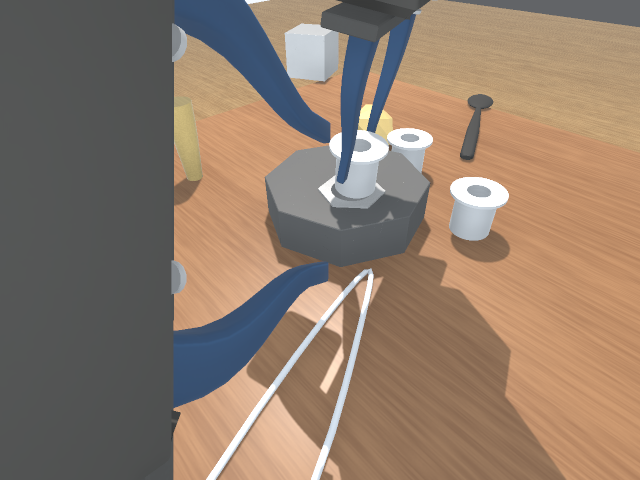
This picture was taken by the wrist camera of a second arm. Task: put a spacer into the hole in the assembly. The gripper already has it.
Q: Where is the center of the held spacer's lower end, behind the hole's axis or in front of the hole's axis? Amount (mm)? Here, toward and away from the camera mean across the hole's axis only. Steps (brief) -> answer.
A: Bottom at [354, 185], hole at [351, 189]
Gap along the axis ≈ 2.1 mm
Pushed straight in, it lands at [354, 188]
Its miss has a component of 1.2 px away from the viewer
Scale that way ≈ 0.8 px/mm
Offset = 1.2 / 0.8 = 1.5 mm
Answer: Behind, 1.5 mm

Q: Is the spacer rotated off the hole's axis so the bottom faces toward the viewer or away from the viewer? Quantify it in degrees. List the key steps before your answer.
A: Bottom at [354, 185]
30 mm back along its center line: [358, 147]
If it were straight, that would be at [356, 144]
The difference has a component of 1.9 px toward the viewer
At about 0.73 px/mm, that's 1.9 / 0.73 = 2.6 mm
Its back end leans asin(2.6 / 30) = 5° that way, so its bottom points away from the viewer
Answer: Away, 5 deg

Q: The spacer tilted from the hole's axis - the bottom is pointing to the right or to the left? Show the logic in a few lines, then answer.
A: Bottom at [354, 185]
30 mm back along its center line: [358, 147]
If it were straight, that would be at [356, 144]
The difference has a component of 2.0 px to the right
At about 1.6 px/mm, that's 2.0 / 1.6 = 1.2 mm
Its back end leans asin(1.2 / 30) = 2° that way, so its bottom points to the left
Answer: Left

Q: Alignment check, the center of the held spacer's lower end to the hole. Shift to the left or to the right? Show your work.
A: Bottom at [354, 185], hole at [351, 189]
Gap along the axis ≈ 2.1 mm
Pushed straight in, it lands at [354, 188]
Its miss has a component of 3.3 px to the right
Scale that way ≈ 1.48 px/mm
Offset = 3.3 / 1.48 = 2.2 mm
Answer: Left
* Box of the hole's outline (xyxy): [331, 178, 371, 201]
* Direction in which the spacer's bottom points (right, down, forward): [-0.01, 0.71, 0.71]
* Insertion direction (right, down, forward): [0.03, 0.77, 0.64]
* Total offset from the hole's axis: 2.7 mm
